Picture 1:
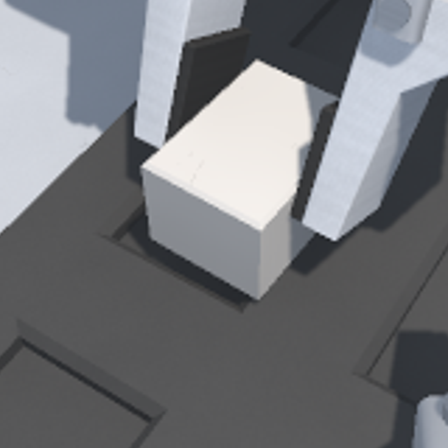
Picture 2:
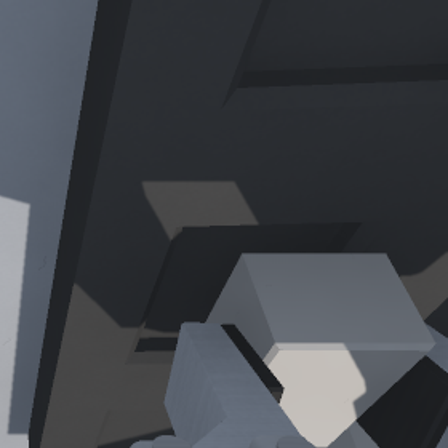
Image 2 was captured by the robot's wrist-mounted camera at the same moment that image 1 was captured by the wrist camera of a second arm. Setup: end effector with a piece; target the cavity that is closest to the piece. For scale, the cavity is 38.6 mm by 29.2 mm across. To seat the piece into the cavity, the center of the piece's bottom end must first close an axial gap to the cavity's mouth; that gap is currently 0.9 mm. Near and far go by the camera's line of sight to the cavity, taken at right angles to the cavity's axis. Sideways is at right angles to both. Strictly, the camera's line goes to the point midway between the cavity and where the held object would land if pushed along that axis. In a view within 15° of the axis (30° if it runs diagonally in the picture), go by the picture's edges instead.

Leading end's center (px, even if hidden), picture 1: (256, 213)
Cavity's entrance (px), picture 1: (230, 195)
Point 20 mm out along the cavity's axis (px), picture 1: (226, 121)
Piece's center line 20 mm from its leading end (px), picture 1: (258, 136)
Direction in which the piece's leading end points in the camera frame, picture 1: [-0.02, 0.59, 0.81]
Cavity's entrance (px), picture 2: (235, 304)
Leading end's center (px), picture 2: (271, 312)
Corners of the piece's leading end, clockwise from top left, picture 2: (243, 253), (376, 253), (293, 360), (186, 359)
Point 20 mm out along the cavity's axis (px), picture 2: (263, 396)
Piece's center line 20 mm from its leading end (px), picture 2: (305, 402)
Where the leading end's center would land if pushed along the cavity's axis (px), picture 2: (269, 308)
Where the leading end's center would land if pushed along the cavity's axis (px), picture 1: (256, 216)

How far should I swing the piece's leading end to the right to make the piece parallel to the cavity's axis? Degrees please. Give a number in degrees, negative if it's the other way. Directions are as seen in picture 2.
+1.2

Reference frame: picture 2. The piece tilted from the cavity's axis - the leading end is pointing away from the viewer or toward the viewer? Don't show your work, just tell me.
Away

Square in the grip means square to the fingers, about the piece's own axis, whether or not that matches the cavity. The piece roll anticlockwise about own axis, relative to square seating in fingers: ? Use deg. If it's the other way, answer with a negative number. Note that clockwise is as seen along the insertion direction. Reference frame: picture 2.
0.0

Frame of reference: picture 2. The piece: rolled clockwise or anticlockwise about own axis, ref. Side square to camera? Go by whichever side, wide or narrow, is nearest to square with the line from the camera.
Clockwise

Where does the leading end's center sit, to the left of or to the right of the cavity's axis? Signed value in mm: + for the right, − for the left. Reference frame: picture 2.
+5.4

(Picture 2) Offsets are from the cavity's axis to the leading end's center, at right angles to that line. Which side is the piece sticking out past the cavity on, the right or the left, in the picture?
right

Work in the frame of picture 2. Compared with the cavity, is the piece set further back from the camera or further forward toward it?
Further back

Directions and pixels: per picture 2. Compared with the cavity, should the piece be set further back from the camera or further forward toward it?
Further forward

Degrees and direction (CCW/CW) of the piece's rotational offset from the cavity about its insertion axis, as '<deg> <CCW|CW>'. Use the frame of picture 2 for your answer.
2.0 CW

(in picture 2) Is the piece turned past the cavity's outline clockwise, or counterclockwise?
clockwise

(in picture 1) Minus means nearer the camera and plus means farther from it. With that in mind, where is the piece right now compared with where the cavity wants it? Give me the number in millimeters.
-5.5 mm

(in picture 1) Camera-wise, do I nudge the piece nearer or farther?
farther
